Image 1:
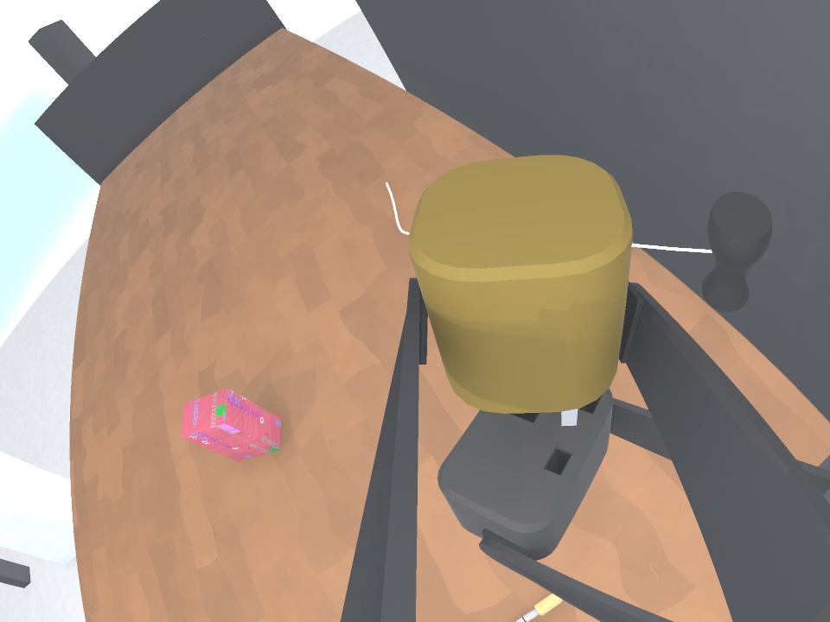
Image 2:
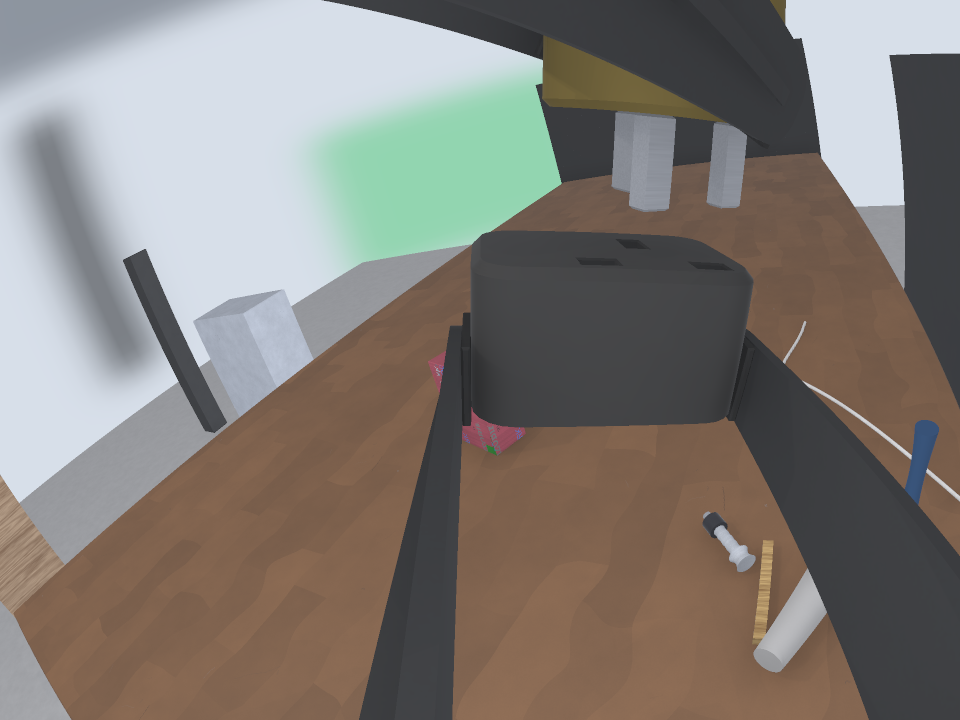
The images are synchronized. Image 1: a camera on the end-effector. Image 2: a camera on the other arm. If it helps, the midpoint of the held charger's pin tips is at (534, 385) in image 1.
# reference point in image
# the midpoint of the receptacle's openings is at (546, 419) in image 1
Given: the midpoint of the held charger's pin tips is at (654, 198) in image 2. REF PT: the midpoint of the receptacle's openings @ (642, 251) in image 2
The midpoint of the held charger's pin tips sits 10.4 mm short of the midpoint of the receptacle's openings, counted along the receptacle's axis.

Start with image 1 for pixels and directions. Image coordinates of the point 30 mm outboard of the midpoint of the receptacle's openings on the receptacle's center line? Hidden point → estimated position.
(538, 354)

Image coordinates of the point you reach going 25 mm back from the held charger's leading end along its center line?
(530, 326)

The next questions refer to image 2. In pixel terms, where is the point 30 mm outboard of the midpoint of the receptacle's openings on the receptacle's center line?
(651, 101)

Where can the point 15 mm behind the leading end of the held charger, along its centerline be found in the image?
(660, 126)

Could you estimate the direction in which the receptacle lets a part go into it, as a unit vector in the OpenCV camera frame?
[0.00, 0.91, 0.41]

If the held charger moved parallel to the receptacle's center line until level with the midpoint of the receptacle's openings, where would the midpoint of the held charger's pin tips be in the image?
(650, 247)

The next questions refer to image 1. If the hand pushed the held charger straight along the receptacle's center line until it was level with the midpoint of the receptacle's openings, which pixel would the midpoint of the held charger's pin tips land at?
(536, 405)

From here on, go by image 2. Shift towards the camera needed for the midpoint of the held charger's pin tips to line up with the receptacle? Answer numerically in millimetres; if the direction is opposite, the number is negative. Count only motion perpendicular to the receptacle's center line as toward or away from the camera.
5.6

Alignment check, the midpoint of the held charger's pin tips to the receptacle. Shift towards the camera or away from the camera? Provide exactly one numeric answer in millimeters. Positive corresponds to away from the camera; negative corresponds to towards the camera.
-5.6

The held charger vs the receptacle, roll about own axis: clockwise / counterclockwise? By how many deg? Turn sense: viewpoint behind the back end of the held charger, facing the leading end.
27 degrees counterclockwise

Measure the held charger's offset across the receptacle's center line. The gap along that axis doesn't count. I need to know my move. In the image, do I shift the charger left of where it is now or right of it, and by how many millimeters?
Left of it, 1.7 mm

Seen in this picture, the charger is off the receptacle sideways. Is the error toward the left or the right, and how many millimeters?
Toward the right, 1.7 mm

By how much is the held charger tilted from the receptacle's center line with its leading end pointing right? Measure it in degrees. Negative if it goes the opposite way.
-1

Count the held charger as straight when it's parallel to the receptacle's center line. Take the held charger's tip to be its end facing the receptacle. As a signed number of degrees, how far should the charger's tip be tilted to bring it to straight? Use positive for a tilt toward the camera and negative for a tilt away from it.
+3°

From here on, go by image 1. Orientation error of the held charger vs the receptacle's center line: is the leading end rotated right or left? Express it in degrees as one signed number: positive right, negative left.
-3

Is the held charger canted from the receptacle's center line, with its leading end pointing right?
no
